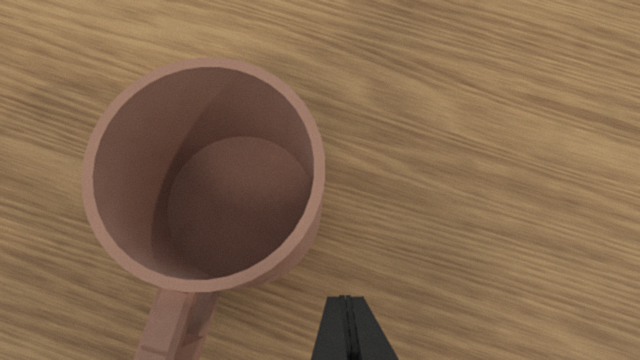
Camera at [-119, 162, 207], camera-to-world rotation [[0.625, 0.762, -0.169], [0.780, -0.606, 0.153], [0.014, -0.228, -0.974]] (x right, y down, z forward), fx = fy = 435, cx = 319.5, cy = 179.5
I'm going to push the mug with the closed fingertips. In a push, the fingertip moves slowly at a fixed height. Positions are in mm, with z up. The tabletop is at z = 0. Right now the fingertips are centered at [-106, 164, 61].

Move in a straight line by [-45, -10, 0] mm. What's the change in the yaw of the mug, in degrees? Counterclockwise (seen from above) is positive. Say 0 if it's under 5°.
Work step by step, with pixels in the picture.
The push goes from [344, 308] to [237, 220].
In the picture, it goes mostly left.
The center of mass is at [225, 208]. Projected to the push's height, it's at [208, 194].
The push's line passes through the center of mass.
Pushing left, through the center of mass, slides it with almost no turn.
Answer: 0
